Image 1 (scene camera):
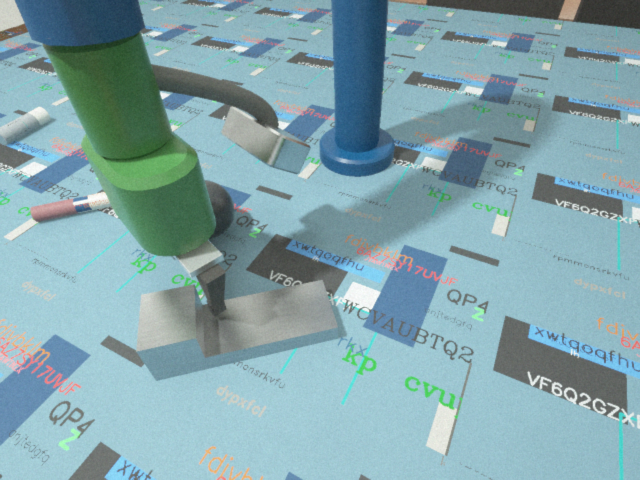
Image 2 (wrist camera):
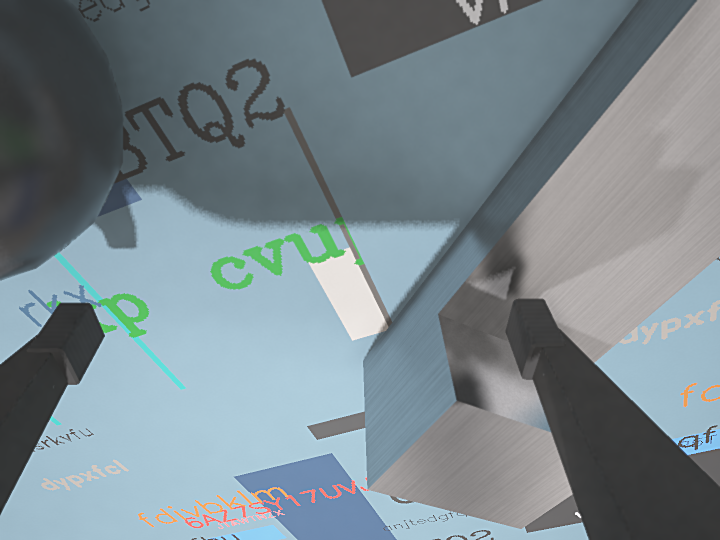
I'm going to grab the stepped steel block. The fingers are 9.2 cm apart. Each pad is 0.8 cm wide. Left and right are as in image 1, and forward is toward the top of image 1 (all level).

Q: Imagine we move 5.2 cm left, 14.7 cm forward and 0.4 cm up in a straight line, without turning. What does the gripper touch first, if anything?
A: The ball
